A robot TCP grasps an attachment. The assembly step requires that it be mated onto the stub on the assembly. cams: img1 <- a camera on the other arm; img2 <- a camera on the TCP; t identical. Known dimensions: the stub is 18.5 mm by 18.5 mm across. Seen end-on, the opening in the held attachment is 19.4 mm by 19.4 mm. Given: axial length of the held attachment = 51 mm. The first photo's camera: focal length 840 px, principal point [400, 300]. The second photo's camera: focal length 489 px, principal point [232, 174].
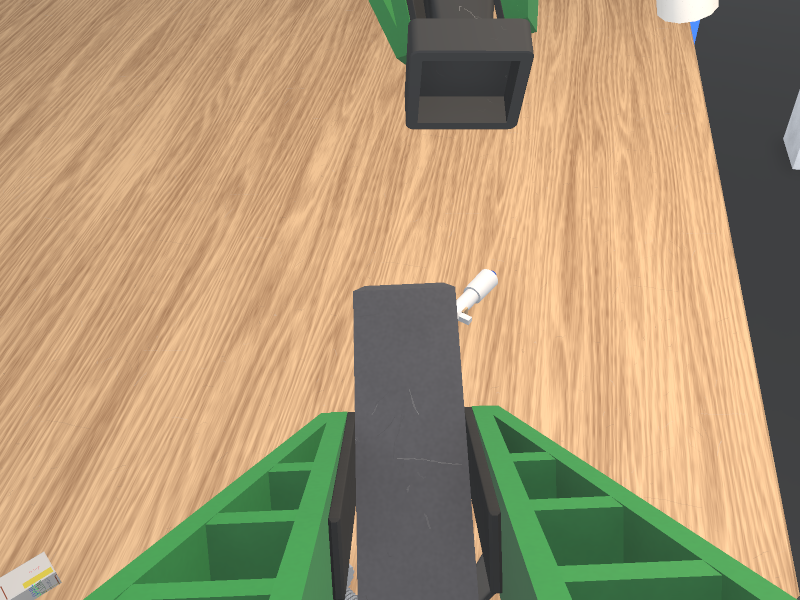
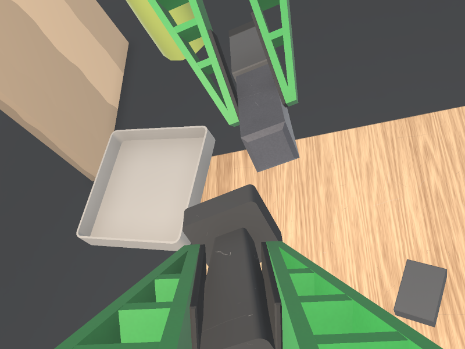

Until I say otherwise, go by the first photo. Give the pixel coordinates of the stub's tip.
[404, 301]
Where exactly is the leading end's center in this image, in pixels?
[466, 93]
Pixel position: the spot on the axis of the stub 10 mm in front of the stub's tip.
[402, 255]
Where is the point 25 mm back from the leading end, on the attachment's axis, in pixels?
[459, 3]
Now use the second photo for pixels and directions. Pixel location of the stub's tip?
[271, 150]
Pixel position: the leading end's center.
[233, 222]
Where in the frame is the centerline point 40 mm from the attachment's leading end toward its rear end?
[236, 326]
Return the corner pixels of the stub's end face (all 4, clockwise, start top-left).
[247, 142], [282, 129], [294, 158], [260, 170]
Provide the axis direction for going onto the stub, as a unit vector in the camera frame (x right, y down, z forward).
[-0.03, -0.58, 0.81]
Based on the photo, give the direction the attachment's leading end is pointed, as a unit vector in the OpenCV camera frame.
[-0.02, -0.59, 0.81]
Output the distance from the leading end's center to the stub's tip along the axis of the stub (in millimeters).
43.8 mm
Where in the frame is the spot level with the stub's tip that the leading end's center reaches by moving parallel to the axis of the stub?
[230, 149]
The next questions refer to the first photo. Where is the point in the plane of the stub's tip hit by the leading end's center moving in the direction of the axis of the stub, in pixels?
[483, 281]
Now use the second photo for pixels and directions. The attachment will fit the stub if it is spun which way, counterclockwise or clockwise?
clockwise
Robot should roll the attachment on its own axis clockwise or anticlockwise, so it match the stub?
clockwise
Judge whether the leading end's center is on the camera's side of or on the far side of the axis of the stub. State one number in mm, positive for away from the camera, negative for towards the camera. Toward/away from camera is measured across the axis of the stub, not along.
-2.6
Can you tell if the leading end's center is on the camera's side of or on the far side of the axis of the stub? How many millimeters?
Camera's side, 2.6 mm
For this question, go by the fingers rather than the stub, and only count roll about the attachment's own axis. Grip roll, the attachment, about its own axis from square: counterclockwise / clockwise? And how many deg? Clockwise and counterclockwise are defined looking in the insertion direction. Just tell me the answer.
Counterclockwise, 24 deg
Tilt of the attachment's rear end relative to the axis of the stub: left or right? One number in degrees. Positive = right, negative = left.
-1
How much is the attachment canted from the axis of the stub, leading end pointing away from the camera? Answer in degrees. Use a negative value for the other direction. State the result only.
0
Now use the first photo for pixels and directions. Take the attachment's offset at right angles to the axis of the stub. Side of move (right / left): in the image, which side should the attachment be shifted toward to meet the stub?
Left
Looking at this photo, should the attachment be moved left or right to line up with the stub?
It should be moved left.
